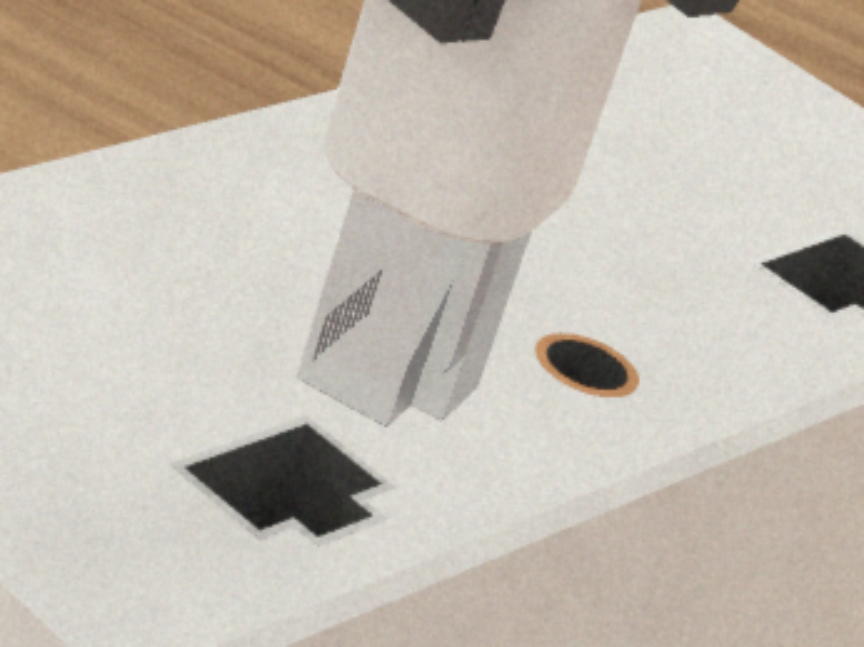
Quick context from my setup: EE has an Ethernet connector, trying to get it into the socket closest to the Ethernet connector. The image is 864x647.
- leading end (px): (383, 366)
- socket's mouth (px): (283, 476)
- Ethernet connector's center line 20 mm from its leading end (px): (469, 102)
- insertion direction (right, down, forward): [-0.24, 0.83, 0.50]
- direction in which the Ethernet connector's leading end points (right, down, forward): [-0.19, 0.81, 0.55]
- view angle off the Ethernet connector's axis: 56 degrees
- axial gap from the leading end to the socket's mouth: 11.7 mm
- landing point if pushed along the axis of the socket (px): (328, 512)
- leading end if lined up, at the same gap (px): (336, 331)
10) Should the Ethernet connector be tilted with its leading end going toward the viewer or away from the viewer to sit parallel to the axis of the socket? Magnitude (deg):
toward, 3 degrees
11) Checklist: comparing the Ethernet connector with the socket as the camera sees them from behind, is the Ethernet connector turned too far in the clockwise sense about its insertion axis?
No
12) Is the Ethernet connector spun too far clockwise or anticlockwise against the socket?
anticlockwise
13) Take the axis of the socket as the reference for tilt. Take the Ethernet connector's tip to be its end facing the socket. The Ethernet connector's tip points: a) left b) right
b
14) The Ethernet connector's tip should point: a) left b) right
a
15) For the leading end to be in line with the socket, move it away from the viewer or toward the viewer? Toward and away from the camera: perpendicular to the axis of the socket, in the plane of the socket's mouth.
away
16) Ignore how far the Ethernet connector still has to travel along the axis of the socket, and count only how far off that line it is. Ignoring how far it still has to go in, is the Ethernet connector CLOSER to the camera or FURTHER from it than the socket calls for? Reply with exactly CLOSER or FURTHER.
CLOSER
